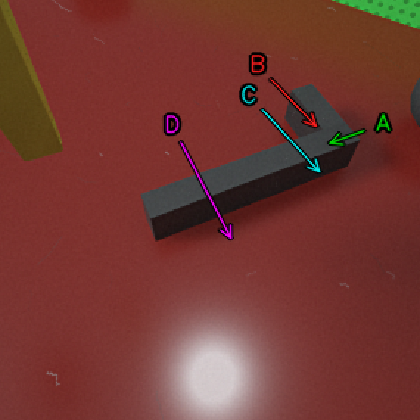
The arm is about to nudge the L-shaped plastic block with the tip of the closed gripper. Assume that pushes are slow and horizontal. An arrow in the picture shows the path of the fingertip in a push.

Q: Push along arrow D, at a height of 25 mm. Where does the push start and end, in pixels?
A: From [180, 142] to [230, 237]

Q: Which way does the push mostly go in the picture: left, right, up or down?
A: down

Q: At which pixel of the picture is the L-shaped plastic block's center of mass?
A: [268, 164]

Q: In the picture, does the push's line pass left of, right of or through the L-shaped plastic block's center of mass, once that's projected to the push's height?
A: Left of it

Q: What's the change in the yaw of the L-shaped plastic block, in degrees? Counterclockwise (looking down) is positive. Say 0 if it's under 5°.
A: 32
